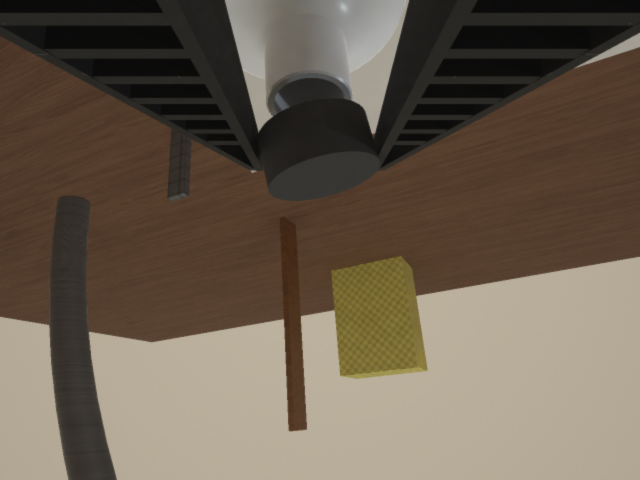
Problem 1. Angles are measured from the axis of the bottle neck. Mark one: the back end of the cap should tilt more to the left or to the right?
left

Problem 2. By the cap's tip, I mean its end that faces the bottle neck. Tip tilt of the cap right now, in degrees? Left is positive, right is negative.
+9.2°

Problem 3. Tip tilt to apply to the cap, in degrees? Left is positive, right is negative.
-9.2°

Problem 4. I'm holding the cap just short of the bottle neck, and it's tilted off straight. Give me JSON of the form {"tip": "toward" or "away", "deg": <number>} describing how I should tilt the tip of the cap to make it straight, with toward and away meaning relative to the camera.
{"tip": "away", "deg": 9.1}

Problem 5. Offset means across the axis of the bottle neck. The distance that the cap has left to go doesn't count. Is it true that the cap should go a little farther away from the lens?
Yes
